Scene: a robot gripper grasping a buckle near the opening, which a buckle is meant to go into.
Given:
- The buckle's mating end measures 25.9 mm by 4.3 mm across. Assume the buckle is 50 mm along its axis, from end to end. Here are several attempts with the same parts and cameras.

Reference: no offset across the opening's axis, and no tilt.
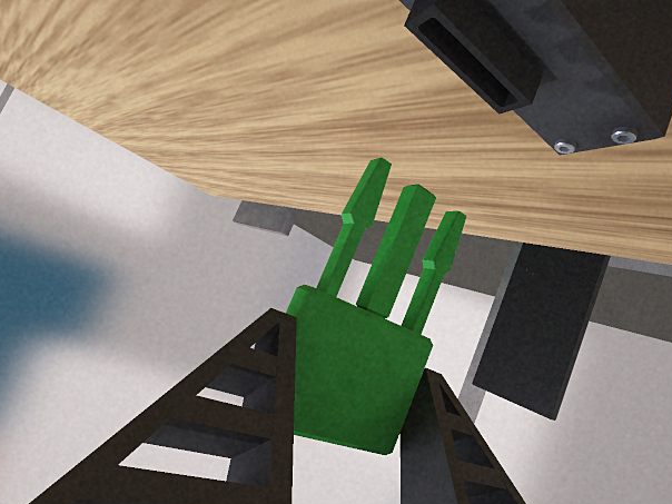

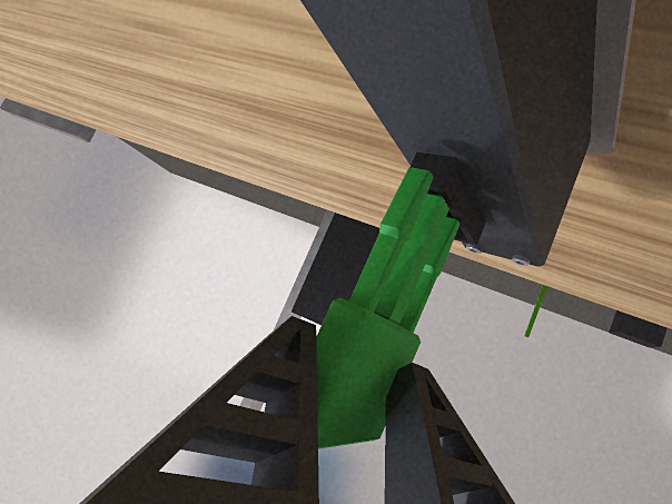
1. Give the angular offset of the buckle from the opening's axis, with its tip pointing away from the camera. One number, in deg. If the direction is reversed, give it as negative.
0
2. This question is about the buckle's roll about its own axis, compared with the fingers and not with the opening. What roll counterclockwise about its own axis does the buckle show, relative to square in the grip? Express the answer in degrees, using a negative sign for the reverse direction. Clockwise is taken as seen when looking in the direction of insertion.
-29
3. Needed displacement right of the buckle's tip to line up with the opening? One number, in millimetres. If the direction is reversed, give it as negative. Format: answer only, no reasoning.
2.9
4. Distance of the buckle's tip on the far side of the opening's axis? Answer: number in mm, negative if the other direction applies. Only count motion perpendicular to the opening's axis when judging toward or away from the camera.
-11.5
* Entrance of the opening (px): (444, 217)
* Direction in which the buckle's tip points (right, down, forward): [0.41, -0.91, 0.10]

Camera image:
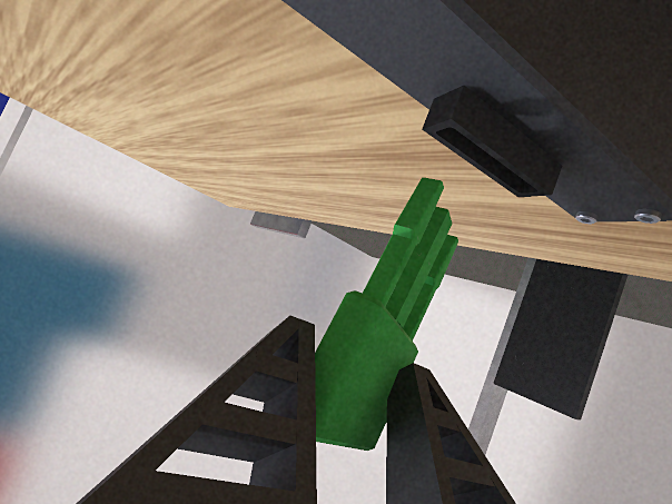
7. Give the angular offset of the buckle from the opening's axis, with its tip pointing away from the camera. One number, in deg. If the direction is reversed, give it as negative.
10
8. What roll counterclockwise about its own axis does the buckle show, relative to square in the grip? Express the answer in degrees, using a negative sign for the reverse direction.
-31
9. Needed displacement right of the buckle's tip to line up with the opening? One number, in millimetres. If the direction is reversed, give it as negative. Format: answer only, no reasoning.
5.5
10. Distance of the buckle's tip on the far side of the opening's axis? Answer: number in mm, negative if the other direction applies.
2.7
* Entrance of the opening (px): (489, 163)
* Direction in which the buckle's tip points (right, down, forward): [0.46, -0.85, 0.25]

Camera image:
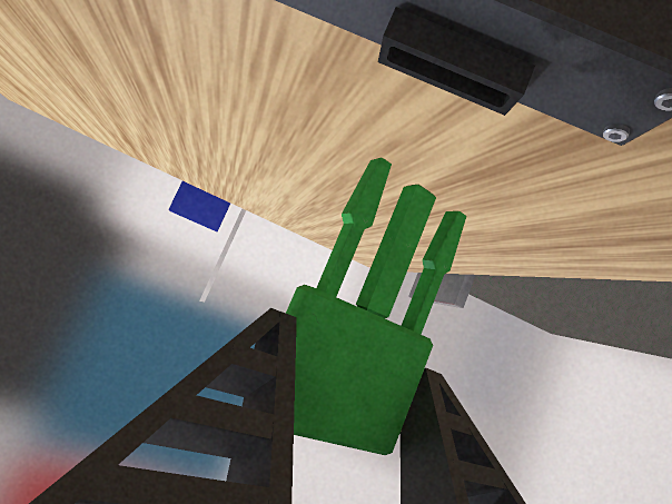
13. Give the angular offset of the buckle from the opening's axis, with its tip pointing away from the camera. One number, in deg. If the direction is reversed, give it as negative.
0
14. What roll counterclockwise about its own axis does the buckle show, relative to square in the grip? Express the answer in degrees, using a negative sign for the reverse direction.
0
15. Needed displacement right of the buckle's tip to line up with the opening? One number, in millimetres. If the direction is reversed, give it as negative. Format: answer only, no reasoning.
-3.6
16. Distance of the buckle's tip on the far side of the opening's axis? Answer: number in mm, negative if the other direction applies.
-2.2
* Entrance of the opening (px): (447, 77)
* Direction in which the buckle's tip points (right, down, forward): [0.38, -0.92, 0.12]

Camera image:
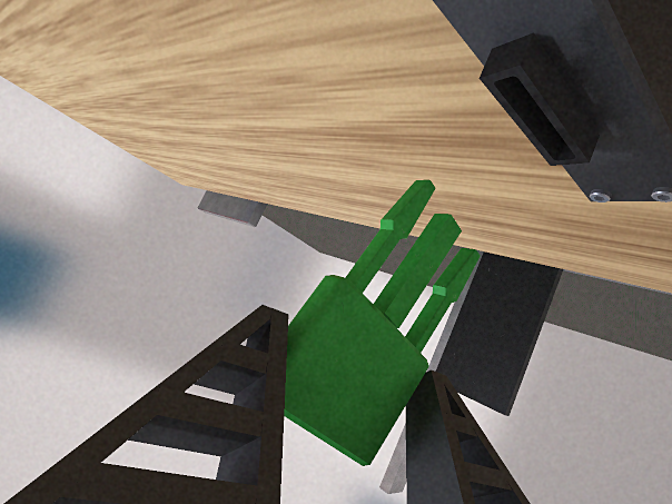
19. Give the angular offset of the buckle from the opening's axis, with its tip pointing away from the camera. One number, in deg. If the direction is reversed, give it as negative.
11
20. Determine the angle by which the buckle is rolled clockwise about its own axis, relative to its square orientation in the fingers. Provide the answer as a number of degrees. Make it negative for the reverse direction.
7
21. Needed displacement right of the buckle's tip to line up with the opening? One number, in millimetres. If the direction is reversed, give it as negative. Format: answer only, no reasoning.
8.9
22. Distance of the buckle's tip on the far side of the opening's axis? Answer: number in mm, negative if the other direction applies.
4.7
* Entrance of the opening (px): (537, 123)
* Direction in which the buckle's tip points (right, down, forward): [0.56, -0.77, 0.28]

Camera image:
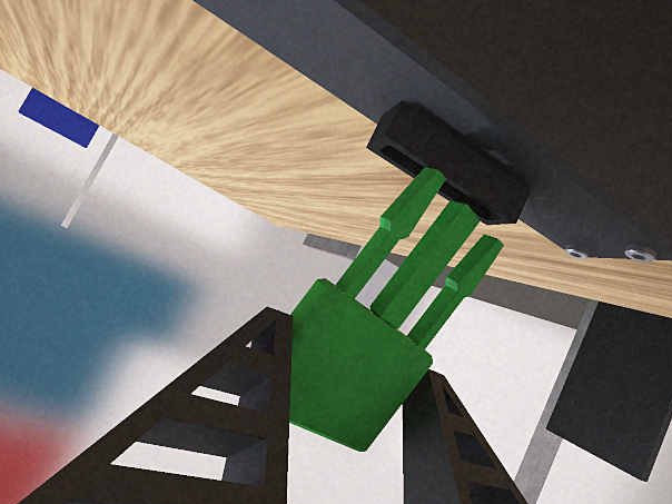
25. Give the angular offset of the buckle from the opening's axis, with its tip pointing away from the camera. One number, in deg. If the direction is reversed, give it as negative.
-3
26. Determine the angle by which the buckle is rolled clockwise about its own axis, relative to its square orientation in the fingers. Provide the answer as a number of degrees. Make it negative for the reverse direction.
3
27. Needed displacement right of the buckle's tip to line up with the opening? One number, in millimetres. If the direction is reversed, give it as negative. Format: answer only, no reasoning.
-5.9
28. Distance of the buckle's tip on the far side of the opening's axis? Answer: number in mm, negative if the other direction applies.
1.0
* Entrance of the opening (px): (441, 185)
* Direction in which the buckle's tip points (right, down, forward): [0.61, -0.80, 0.00]

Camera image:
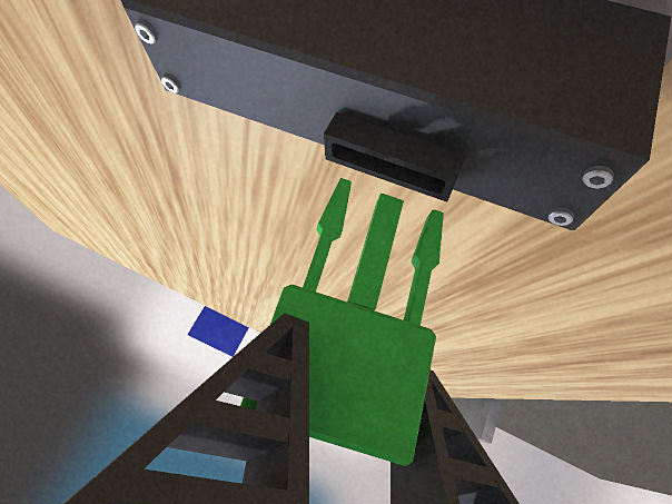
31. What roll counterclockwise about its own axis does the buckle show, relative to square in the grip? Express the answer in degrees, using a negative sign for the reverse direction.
26
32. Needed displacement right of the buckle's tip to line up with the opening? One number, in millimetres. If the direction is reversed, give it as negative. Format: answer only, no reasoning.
-3.7
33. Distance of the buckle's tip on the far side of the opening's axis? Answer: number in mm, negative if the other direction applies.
0.4
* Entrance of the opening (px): (386, 168)
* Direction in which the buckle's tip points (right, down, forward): [0.27, -0.88, 0.39]

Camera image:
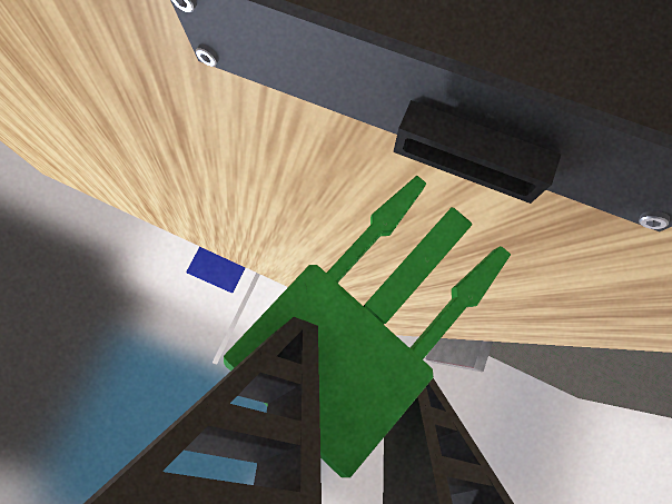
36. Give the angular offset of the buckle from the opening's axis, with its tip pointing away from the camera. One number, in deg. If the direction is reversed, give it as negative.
0
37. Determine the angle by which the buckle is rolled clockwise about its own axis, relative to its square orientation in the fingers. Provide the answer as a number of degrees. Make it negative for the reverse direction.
-33
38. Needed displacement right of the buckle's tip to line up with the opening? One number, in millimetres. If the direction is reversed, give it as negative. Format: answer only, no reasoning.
-2.1
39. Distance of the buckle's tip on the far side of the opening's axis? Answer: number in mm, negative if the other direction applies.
1.5
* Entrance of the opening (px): (466, 167)
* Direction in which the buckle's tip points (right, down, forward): [0.67, -0.73, 0.15]
